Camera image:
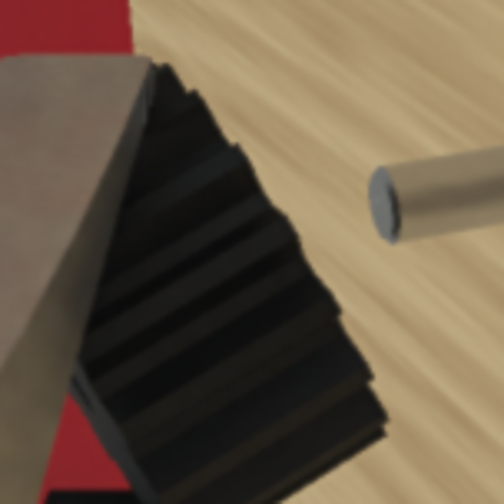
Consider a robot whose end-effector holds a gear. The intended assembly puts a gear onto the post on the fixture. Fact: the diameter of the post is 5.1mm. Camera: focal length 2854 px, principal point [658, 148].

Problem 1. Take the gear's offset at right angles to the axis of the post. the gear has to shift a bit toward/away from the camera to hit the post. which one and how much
away, 4 mm
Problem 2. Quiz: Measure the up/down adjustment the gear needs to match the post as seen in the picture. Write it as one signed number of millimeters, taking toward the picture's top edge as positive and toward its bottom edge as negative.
+1 mm
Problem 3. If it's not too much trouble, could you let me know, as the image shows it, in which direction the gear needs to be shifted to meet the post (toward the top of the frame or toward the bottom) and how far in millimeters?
Toward the top of the frame, 1 mm
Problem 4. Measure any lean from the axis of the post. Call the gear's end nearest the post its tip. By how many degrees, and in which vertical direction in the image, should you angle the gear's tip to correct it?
21° down
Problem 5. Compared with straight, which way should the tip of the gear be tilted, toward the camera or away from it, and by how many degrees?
Away from the camera, 7°
